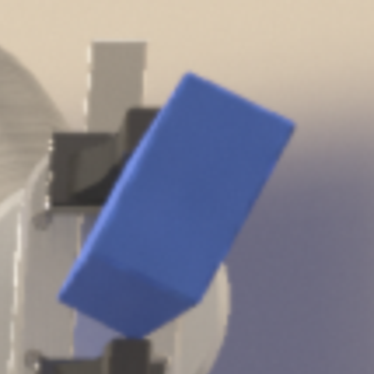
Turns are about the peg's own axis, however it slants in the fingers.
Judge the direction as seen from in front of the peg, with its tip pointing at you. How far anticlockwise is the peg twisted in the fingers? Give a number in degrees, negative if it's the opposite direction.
-25

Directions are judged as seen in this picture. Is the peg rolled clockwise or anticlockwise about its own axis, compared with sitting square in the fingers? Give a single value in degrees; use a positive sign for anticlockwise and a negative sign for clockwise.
-25
